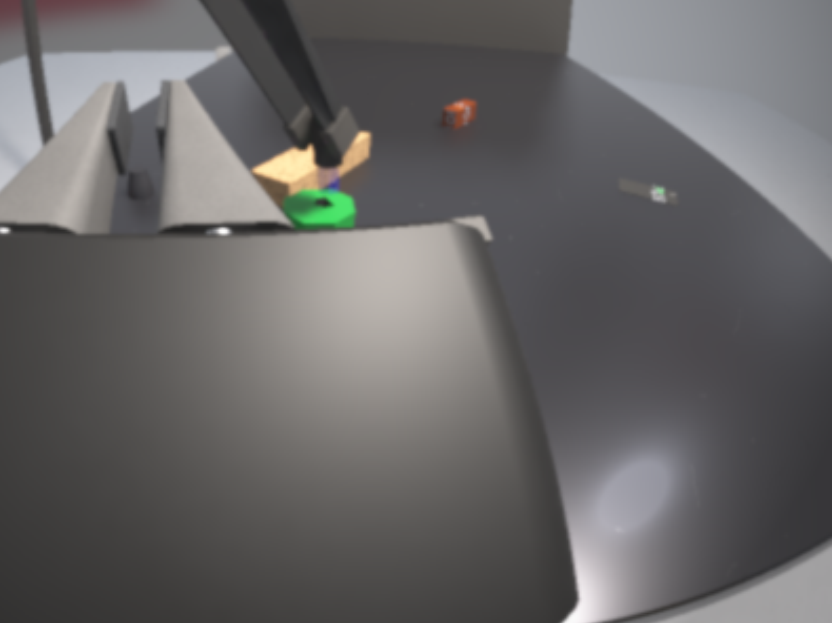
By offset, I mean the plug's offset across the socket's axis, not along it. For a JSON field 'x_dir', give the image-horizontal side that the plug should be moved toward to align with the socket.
left
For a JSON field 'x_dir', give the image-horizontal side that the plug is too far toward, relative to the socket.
right
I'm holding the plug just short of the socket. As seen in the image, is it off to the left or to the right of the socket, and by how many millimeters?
To the right, 2.1 mm
